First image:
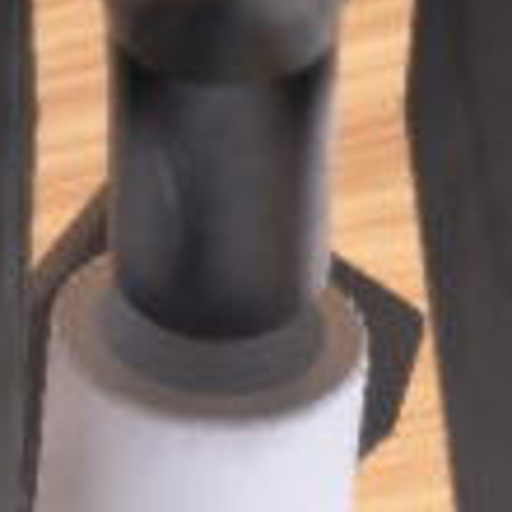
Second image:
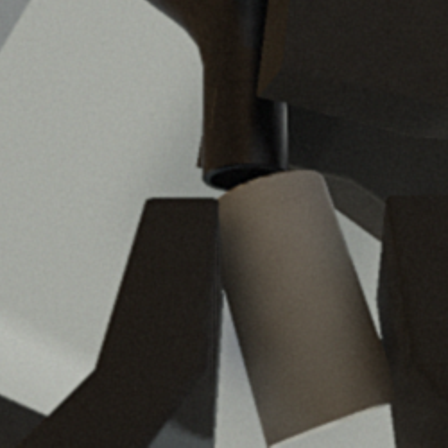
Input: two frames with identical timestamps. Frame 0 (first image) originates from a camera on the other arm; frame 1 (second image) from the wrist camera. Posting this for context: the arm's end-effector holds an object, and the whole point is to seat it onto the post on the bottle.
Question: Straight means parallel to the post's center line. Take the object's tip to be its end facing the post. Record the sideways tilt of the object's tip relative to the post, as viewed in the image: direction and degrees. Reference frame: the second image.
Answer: Left, 15°
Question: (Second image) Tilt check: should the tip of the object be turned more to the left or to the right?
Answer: right
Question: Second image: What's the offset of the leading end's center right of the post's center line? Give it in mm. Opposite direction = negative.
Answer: 2.3
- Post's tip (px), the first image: [219, 254]
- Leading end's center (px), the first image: [211, 321]
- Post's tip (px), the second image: [245, 179]
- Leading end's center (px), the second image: [263, 196]
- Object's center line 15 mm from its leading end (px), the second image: [300, 313]
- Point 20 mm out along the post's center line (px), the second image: [248, 345]
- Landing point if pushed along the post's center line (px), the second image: [263, 179]
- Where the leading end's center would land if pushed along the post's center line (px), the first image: [211, 289]
